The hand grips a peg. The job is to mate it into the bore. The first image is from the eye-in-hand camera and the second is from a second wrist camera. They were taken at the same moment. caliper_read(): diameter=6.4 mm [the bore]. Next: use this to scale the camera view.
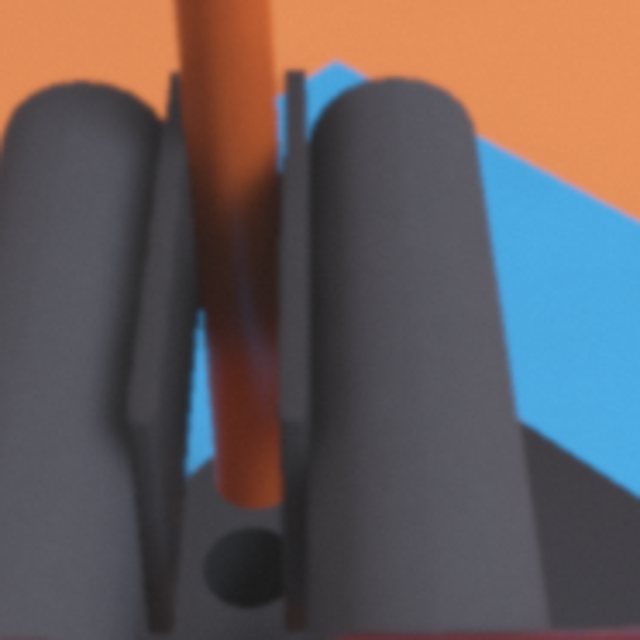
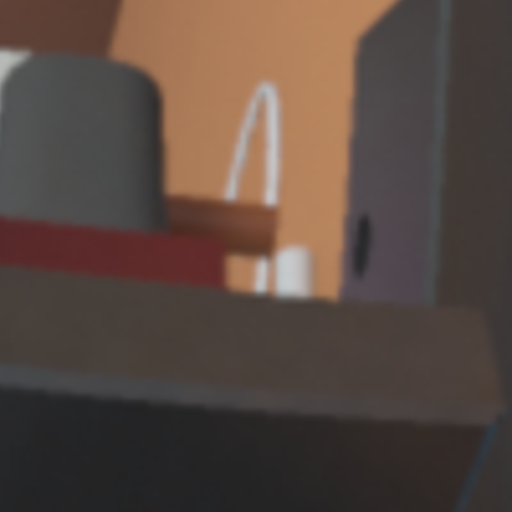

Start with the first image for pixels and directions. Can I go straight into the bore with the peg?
No. Swing the peg's tail end 3° to the near side, pivoting on its tip. Shift the peg 1 mm left. Then push it straight in.
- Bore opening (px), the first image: (250, 566)
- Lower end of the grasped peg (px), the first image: (256, 476)
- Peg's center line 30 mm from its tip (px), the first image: (228, 81)
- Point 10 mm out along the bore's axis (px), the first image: (246, 464)
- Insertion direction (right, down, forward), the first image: [0.00, 0.85, 0.53]
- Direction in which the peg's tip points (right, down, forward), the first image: [0.02, 0.87, 0.48]
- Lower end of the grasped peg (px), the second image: (273, 232)
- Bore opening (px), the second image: (362, 246)
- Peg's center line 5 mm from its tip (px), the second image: (221, 227)
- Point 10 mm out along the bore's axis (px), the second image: (258, 237)
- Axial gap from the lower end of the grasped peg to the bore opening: 9 mm
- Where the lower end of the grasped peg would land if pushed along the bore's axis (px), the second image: (363, 240)
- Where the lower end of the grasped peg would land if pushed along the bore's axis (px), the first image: (260, 565)
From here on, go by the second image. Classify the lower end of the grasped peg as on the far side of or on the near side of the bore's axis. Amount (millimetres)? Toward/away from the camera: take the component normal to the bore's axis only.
0 mm
